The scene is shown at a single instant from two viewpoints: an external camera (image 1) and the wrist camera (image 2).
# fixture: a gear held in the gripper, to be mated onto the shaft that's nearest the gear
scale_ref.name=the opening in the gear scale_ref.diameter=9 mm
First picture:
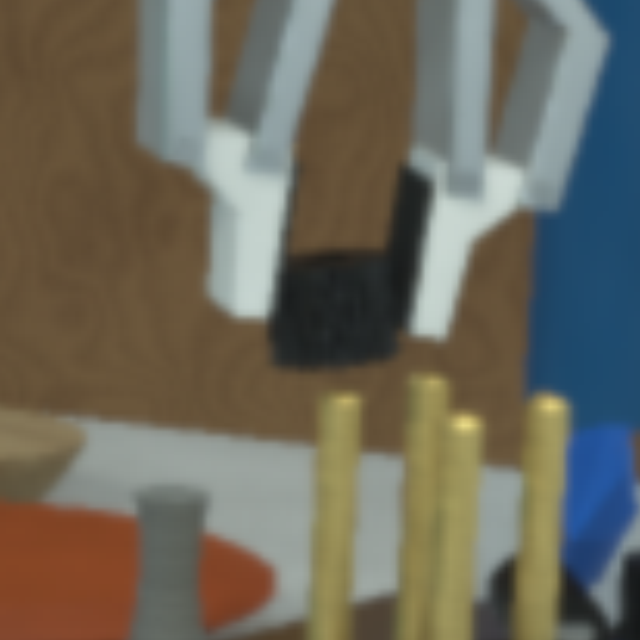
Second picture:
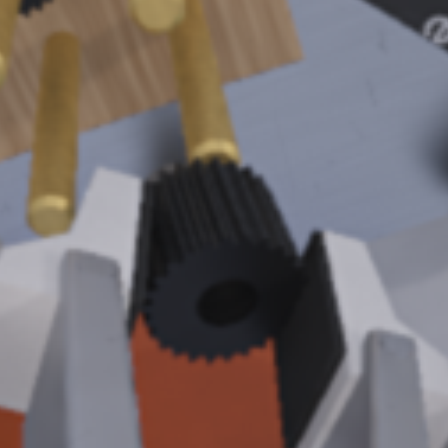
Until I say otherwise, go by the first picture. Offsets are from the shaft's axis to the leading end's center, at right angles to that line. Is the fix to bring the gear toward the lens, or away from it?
Toward the lens, 7.1 mm.

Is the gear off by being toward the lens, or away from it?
Away from the lens, 7.1 mm.

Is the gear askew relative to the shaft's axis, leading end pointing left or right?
Right

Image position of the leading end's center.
[335, 358]

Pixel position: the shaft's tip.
[340, 393]

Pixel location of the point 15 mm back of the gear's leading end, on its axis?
[327, 279]

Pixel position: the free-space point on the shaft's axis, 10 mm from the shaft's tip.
[342, 340]

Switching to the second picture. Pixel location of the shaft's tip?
[215, 166]

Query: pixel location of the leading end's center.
[199, 220]

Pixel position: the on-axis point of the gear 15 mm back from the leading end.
[221, 285]

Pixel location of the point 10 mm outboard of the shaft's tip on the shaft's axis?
[223, 201]

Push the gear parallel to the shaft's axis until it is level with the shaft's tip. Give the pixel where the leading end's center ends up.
[196, 202]

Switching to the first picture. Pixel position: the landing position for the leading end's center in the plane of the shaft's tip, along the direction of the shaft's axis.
[334, 385]

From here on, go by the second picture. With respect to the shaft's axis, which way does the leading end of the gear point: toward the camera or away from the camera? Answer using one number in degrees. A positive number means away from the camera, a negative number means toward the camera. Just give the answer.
-6
